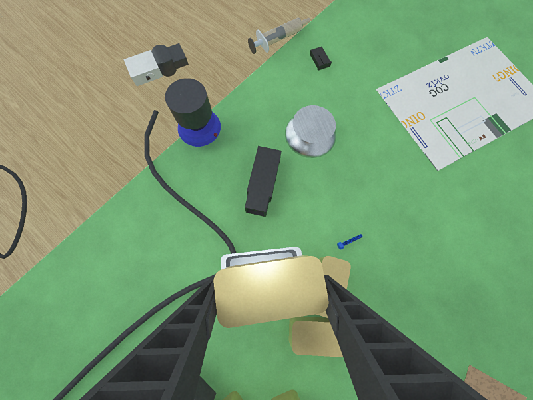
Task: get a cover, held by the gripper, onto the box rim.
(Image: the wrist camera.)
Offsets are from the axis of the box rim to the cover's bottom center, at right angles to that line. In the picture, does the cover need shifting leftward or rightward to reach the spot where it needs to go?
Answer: It needs shifting leftward.
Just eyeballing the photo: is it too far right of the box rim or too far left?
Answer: It's too far right.
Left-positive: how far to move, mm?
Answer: 3.8 mm
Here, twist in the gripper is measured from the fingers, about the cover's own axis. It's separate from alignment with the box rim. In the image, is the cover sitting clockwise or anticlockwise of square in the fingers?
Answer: anticlockwise
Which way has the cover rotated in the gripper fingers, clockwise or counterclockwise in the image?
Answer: Counterclockwise
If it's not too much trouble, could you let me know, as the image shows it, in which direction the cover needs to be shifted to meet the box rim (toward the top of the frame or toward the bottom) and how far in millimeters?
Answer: Toward the top of the frame, 7.7 mm
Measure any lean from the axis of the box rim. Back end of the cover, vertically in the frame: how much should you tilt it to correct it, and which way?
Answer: 4.7°, up
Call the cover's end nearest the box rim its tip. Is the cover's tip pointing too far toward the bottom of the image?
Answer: No
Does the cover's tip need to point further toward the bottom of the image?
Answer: Yes
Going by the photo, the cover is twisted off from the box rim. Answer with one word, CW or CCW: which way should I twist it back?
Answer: CW
